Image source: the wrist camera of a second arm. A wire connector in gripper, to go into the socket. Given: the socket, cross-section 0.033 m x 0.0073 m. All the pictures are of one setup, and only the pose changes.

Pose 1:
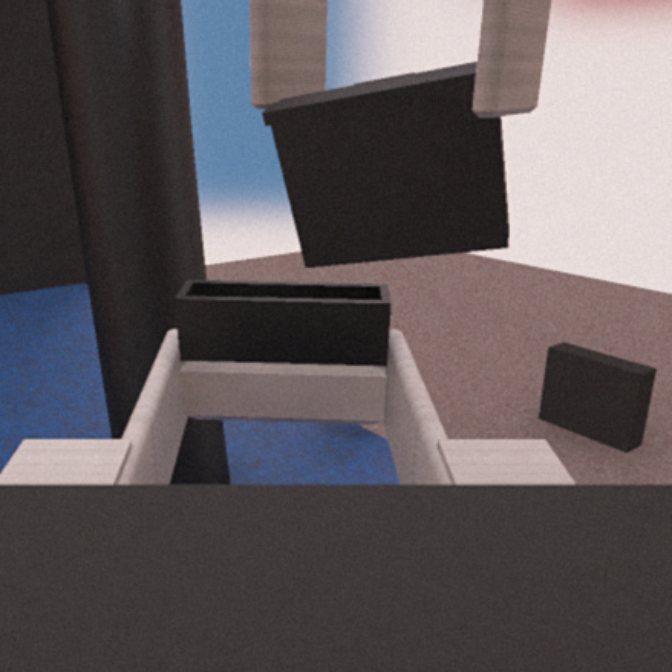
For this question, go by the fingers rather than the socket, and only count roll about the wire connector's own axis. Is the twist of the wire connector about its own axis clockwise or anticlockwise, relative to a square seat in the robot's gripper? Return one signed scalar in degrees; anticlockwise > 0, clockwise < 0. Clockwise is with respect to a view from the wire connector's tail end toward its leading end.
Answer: 20

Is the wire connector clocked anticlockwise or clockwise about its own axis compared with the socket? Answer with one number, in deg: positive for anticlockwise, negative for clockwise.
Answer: -13

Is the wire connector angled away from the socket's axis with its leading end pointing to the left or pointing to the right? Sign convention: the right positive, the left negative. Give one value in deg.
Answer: 13
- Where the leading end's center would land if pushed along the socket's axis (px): [401, 297]
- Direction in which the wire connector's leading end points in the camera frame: [0.23, 0.82, 0.52]

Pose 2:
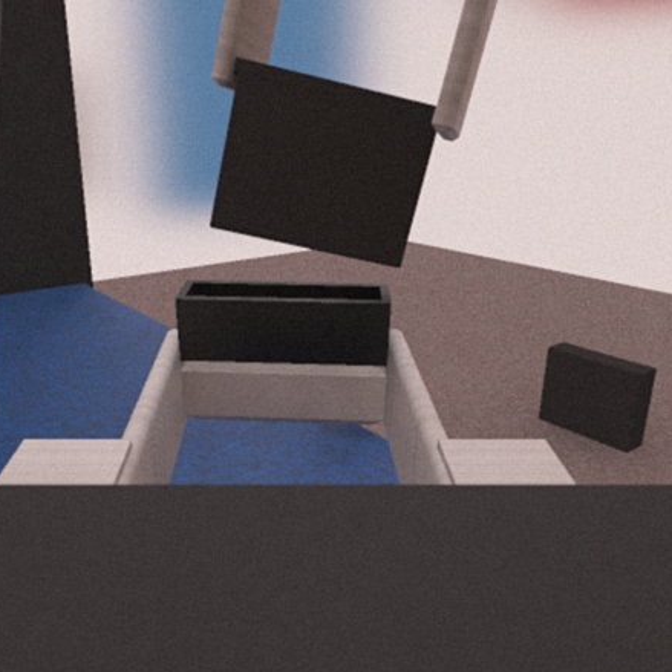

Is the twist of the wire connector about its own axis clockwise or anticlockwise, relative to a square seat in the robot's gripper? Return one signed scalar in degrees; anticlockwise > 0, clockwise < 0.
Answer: 20

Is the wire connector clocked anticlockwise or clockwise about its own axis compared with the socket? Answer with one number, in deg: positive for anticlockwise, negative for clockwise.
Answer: 6

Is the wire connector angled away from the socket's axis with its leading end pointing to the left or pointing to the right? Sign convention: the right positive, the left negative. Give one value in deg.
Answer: -12
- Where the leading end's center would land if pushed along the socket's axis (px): [304, 287]
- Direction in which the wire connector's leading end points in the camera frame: [-0.22, 0.93, 0.28]

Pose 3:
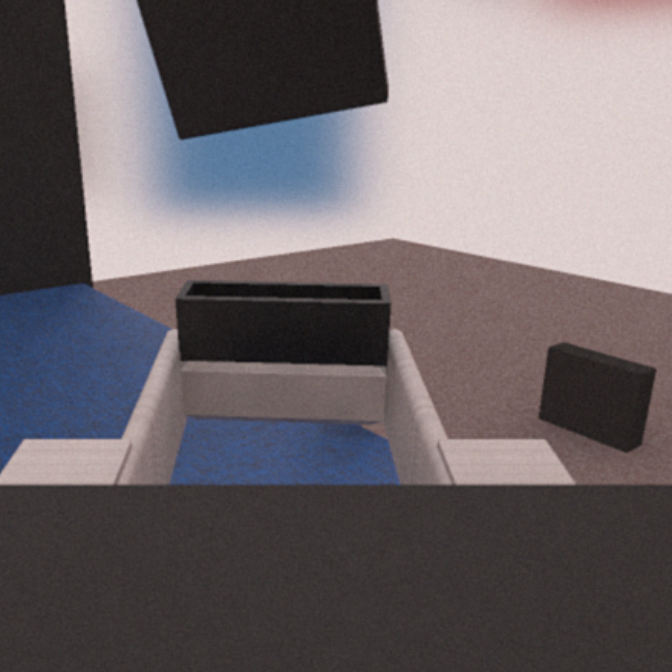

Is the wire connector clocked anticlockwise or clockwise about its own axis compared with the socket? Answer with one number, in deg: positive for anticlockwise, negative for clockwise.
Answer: -5

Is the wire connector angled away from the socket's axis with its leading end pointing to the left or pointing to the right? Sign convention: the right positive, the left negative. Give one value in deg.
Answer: 12
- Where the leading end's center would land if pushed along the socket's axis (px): [283, 291]
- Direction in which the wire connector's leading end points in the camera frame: [0.21, 0.79, 0.57]

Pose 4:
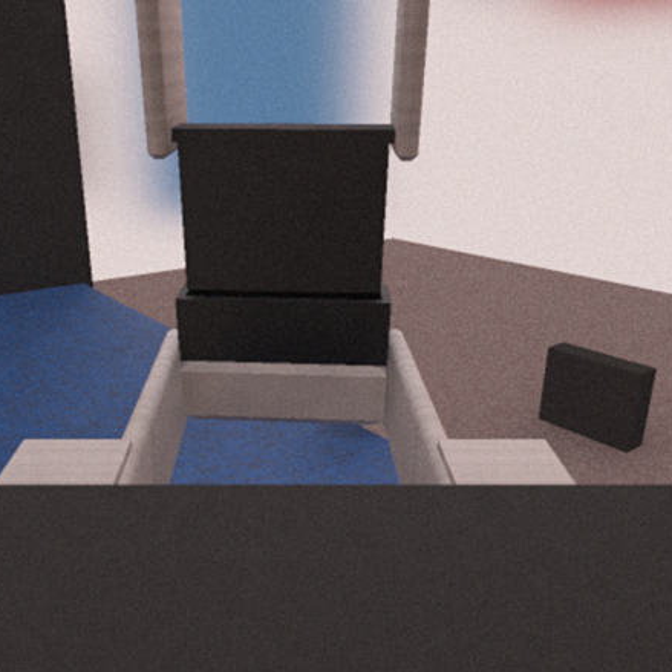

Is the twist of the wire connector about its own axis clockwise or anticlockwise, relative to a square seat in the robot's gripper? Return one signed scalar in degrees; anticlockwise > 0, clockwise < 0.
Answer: 0

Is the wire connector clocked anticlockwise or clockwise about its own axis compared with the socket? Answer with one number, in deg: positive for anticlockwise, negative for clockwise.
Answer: 0

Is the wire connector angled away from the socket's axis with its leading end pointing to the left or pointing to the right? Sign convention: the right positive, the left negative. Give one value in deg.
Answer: 0
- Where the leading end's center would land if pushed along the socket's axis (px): [284, 291]
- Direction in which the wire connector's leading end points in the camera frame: [0.00, 0.90, 0.43]

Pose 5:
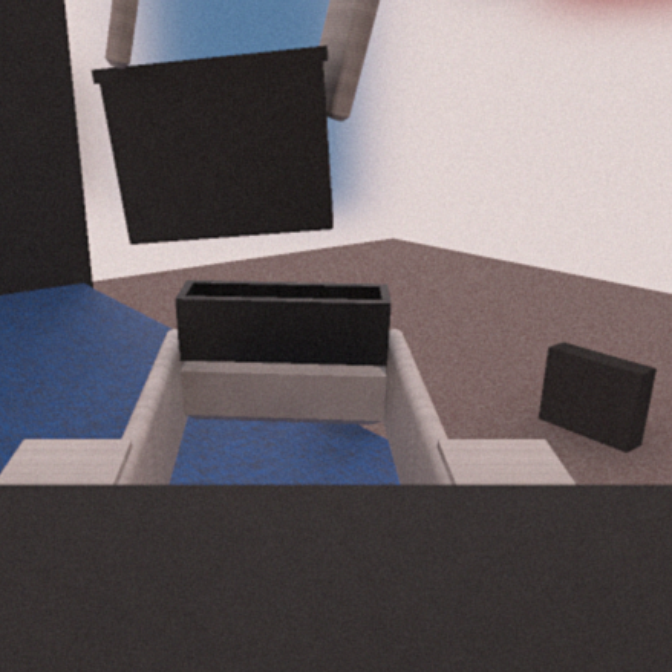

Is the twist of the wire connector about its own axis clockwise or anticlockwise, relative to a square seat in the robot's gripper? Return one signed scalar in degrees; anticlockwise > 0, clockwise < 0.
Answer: -16

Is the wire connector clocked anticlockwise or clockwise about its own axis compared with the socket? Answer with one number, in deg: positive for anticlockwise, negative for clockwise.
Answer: 0

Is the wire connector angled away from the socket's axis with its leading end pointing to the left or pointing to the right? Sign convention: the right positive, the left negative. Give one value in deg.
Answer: 5
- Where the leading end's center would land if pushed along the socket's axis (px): [235, 296]
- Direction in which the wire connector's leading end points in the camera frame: [0.09, 0.91, 0.41]

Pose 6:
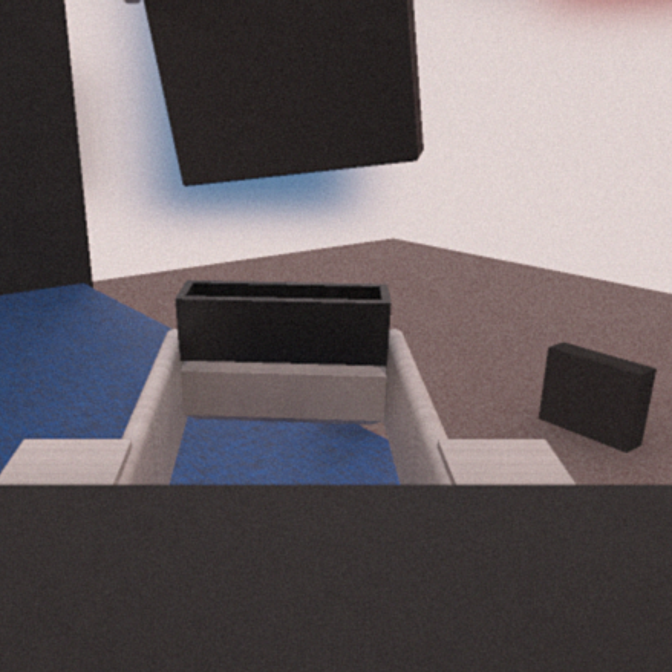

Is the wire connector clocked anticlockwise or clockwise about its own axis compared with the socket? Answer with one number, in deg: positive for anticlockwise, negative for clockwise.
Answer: -12

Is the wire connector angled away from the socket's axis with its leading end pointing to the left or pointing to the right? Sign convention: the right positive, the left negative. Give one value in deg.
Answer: 9
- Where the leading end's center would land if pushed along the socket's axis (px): [299, 327]
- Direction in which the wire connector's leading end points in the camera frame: [0.15, 0.90, 0.42]

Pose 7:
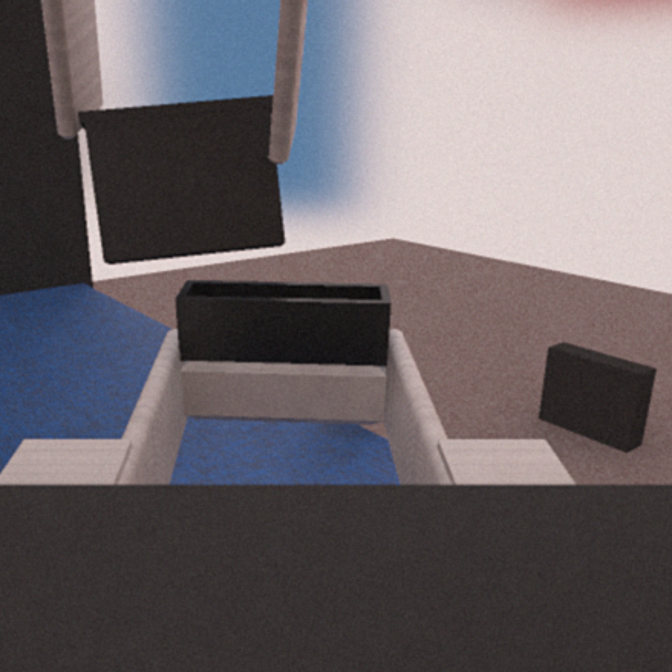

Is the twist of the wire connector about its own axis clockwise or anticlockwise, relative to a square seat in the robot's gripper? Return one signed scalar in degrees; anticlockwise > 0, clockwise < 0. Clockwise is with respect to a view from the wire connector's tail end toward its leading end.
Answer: 8

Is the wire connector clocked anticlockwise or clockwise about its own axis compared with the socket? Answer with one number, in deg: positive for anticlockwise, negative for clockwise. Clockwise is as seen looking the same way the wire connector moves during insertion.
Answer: 11

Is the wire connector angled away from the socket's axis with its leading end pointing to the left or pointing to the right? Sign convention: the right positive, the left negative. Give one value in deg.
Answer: 5
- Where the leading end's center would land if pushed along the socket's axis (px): [197, 273]
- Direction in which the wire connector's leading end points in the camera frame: [0.11, 0.99, 0.12]

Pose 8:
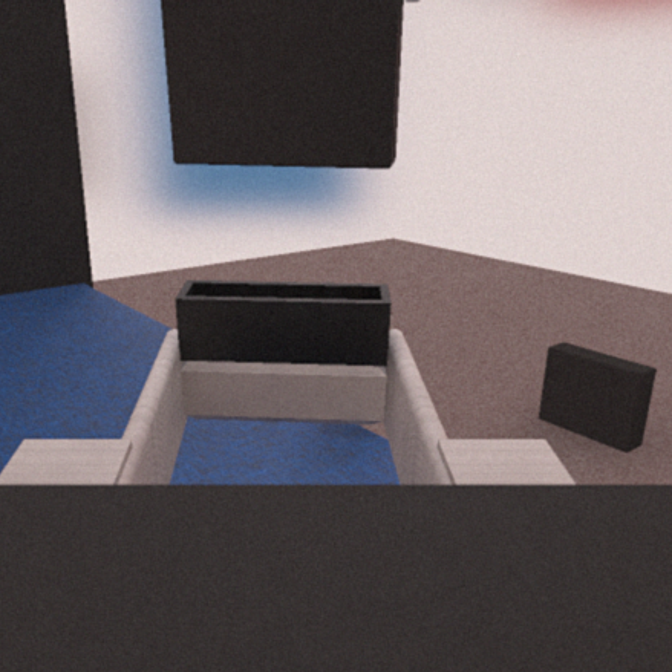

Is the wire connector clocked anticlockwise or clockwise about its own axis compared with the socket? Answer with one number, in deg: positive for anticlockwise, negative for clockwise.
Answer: -10

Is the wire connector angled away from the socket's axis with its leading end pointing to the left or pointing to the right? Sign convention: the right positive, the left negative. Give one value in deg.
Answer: 1
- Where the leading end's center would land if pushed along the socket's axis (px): [284, 304]
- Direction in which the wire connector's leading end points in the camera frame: [0.02, 0.91, 0.42]
